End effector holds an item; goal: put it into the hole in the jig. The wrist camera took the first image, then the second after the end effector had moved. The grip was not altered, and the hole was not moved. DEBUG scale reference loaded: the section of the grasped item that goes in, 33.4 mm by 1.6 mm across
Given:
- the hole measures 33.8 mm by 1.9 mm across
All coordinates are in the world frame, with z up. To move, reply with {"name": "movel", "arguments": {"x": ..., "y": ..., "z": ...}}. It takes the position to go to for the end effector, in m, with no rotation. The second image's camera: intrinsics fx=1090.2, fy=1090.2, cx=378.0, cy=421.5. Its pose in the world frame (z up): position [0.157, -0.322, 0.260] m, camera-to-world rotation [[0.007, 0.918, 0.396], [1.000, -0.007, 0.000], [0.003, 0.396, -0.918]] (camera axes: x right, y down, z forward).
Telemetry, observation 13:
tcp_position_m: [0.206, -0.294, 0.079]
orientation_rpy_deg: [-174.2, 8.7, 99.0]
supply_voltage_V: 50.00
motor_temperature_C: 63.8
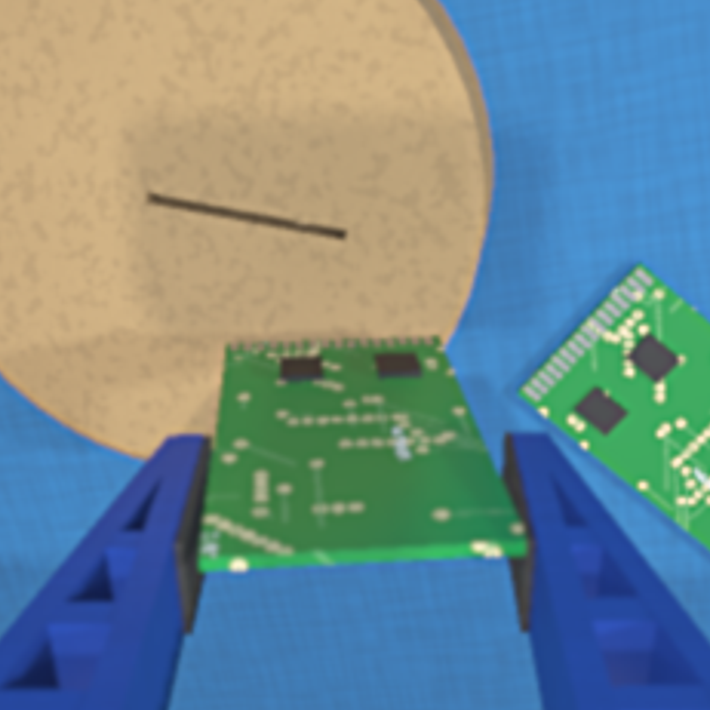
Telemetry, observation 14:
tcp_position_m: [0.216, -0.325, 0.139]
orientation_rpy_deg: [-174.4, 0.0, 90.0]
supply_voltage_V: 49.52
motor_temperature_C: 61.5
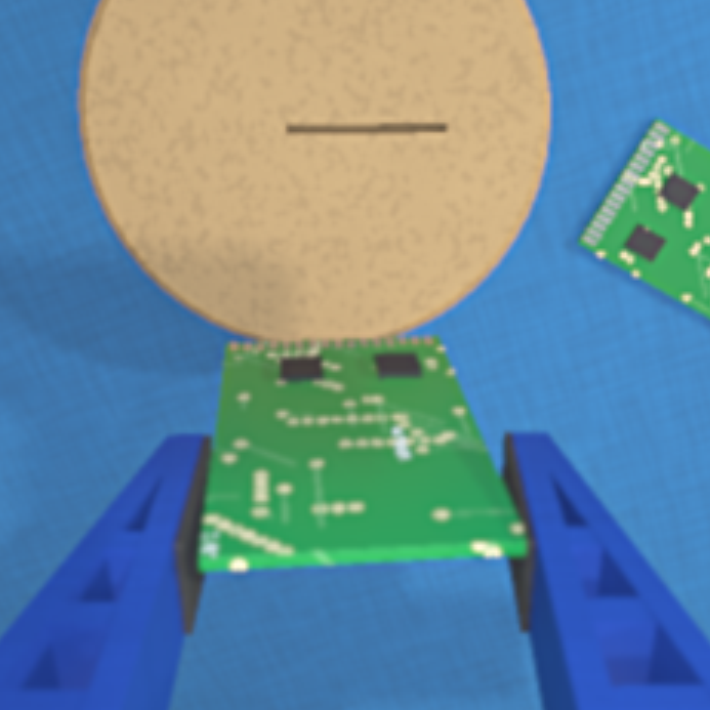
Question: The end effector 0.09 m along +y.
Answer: {"name": "movel", "arguments": {"x": 0.216, "y": -0.235, "z": 0.139}}
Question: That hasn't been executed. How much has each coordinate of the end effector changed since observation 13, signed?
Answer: [0.010, -0.031, 0.060]
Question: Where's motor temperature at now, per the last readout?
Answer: 61.5 C
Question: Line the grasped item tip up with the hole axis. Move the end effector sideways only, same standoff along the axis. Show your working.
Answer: Now at [0.216, -0.325, 0.139]
Move by [-0.023, 0.005, 0.000]
x: 0.216 - 0.023 = 0.193
y: -0.325 + 0.005 = -0.320
z: 0.139 + 0.000 = 0.139
Answer: {"name": "movel", "arguments": {"x": 0.193, "y": -0.320, "z": 0.139}}
